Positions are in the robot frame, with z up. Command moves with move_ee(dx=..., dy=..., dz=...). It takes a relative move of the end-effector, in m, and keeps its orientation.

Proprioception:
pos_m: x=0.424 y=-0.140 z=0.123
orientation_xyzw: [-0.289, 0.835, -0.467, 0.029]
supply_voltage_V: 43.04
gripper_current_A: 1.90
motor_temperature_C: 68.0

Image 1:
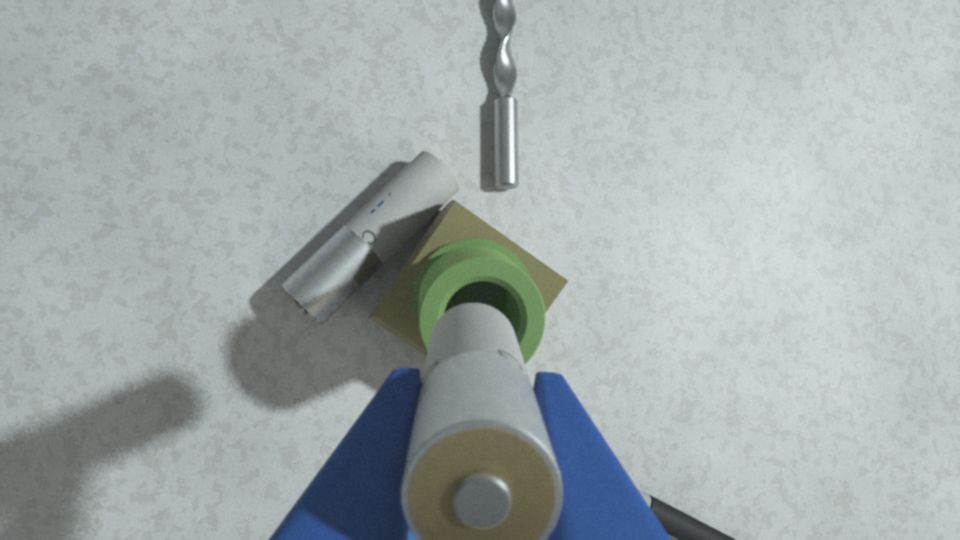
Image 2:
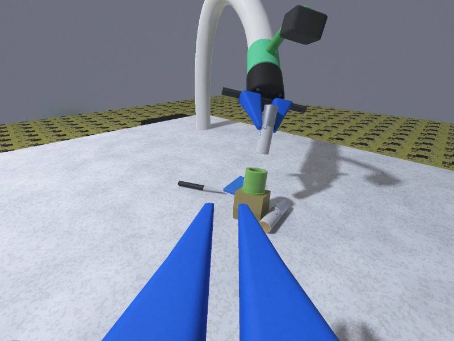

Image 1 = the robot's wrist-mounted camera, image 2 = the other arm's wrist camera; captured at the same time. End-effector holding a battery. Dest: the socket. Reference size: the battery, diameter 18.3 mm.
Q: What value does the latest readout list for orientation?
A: [-0.289, 0.835, -0.467, 0.029]
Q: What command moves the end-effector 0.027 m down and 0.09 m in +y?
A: move_ee(dx=0.000, dy=0.090, dz=-0.027)
